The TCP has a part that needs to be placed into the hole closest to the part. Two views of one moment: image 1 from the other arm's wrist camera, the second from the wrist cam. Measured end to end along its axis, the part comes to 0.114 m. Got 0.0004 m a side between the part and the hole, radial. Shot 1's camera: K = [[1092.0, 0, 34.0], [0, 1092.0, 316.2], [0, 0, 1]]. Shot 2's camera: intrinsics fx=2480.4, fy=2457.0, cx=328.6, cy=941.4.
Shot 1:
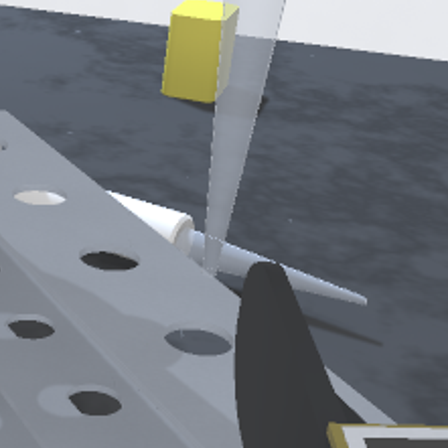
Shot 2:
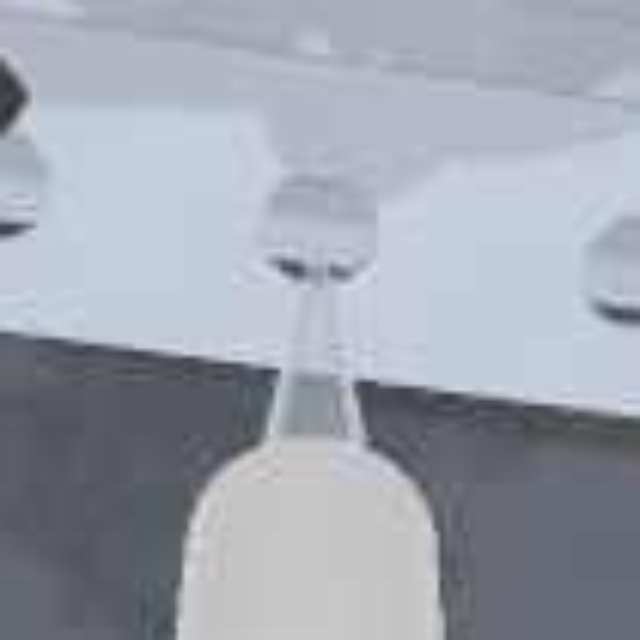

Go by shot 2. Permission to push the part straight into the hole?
Yes. It's lined up and straight, so slide it straight in.

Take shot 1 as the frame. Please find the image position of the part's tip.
[208, 274]

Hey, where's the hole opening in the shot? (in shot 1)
[199, 337]

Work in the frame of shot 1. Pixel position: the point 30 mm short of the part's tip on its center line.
[241, 77]

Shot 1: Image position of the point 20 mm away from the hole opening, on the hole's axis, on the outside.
[217, 218]

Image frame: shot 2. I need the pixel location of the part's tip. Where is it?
[318, 269]

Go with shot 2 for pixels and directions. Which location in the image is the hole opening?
[318, 228]

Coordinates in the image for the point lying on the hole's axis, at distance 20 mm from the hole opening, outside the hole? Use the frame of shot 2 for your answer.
[317, 307]

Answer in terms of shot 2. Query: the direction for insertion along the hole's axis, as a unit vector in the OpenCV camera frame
[0.00, -0.57, 0.82]

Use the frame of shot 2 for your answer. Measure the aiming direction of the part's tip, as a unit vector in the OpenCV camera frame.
[0.00, -0.58, 0.81]

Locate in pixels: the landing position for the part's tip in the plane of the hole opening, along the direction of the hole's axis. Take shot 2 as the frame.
[318, 227]

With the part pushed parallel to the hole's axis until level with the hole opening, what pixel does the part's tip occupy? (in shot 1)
[198, 337]
